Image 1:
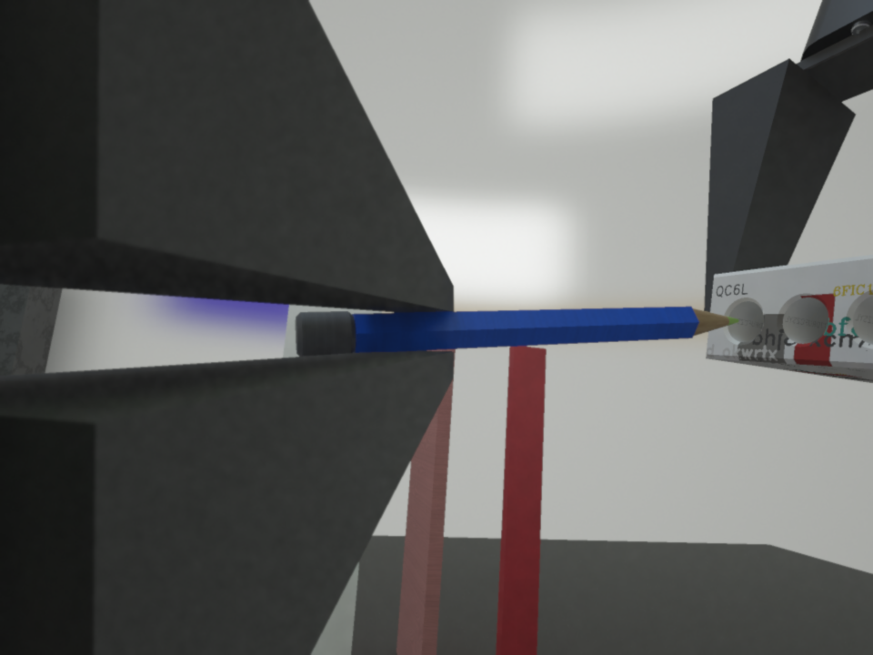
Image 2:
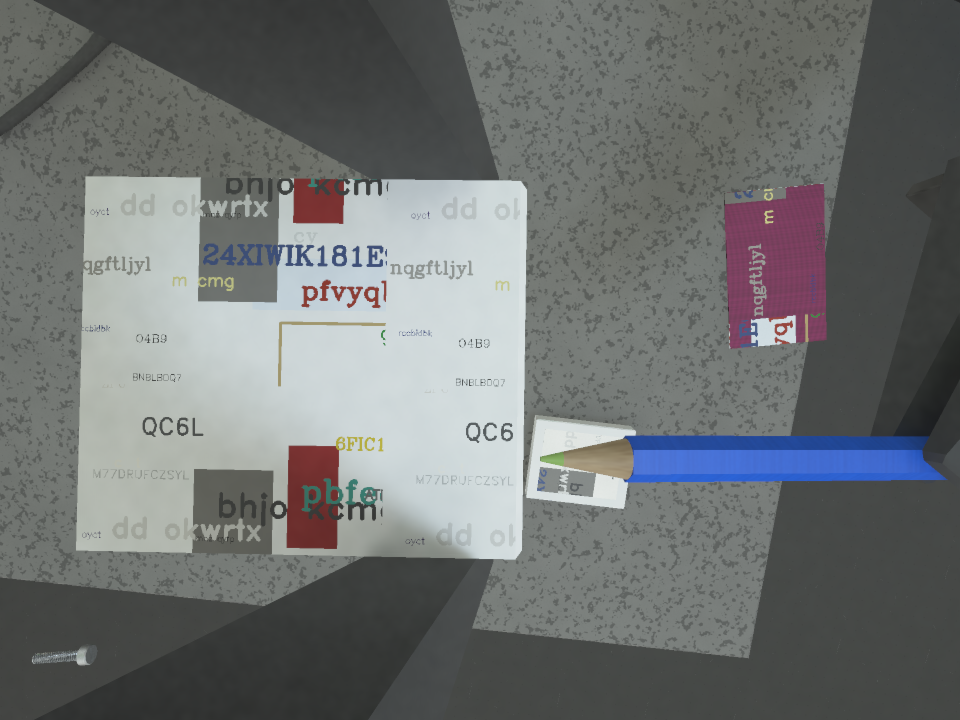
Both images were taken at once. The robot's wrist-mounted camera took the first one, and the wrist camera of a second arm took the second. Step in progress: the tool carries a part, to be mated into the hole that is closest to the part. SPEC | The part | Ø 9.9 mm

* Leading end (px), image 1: (737, 320)
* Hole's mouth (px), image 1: (742, 321)
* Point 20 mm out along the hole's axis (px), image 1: (687, 311)
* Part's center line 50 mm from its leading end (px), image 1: (583, 325)
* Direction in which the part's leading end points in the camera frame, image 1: [0.95, -0.03, 0.30]
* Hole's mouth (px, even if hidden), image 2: (518, 470)
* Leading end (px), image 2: (540, 459)
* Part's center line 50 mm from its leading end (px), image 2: (762, 458)
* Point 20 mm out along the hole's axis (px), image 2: (616, 472)
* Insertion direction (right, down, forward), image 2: [-1.00, -0.02, 0.02]
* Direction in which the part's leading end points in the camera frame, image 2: [-0.99, -0.02, -0.15]
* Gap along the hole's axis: 4.5 mm
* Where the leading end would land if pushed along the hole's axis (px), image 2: (518, 458)
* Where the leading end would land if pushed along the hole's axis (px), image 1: (749, 322)
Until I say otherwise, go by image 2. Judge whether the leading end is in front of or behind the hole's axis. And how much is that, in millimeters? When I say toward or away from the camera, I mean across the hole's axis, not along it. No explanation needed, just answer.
Behind, 0.1 mm
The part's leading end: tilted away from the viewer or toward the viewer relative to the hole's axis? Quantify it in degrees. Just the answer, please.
Toward, 9°
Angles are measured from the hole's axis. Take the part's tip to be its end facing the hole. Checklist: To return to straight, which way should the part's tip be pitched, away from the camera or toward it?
The tip should be pitched 9° away from the camera.
